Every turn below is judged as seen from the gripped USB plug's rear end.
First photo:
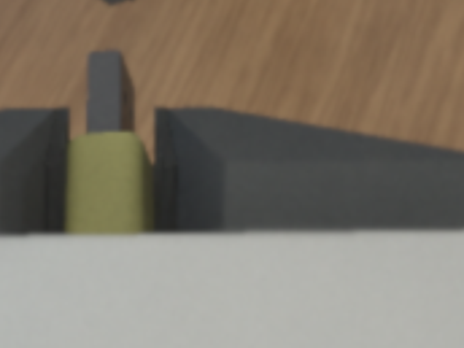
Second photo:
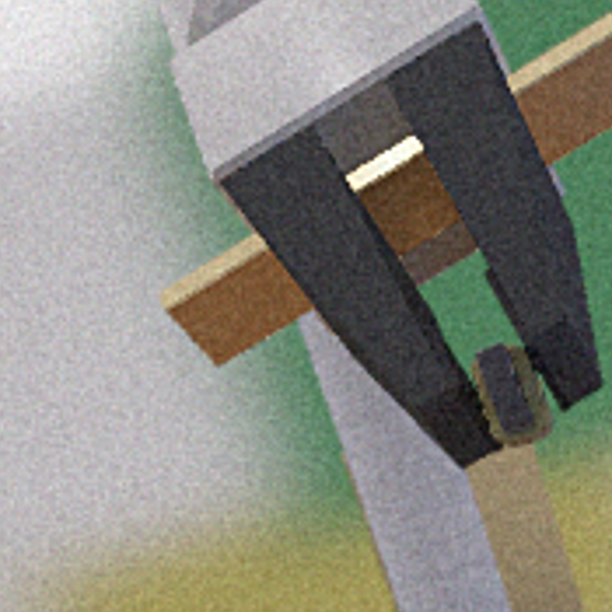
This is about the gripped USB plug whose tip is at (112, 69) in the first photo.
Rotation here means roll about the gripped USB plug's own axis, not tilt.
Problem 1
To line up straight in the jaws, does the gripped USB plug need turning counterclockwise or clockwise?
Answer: Clockwise
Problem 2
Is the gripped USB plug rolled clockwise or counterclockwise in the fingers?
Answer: Counterclockwise
